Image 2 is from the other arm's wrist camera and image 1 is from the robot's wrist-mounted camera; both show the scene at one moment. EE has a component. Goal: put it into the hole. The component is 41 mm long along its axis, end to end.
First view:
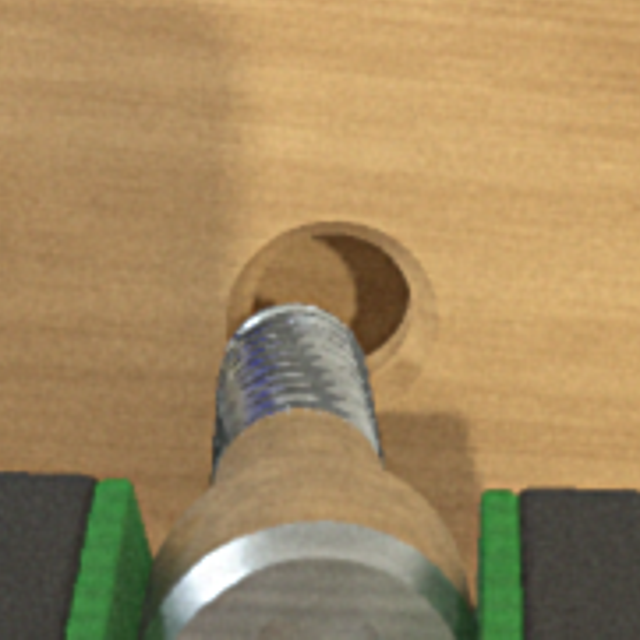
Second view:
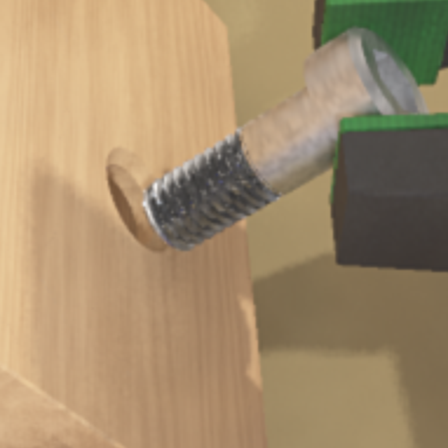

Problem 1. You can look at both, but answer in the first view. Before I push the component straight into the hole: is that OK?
Not yet. Swing the component's rear end 3° to the left and 6° away from the viewer, pivoting on its tip. Move the component 3.1 mm to the right and 3.1 mm toward the viewer. Then slide it straight in.
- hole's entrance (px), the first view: (332, 321)
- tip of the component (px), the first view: (292, 373)
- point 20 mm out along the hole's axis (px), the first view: (333, 469)
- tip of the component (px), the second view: (166, 218)
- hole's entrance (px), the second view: (139, 199)
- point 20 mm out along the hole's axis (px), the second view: (253, 146)
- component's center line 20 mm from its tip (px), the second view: (273, 155)
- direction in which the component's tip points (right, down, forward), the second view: [-0.72, 0.46, 0.52]
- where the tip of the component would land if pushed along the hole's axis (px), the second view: (152, 225)
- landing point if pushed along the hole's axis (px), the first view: (293, 357)
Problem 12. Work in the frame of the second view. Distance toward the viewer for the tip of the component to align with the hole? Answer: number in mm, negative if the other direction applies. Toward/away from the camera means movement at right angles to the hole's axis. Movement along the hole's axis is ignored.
0.4
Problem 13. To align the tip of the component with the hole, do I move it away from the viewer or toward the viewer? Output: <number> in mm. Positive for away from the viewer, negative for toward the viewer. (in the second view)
-0.4
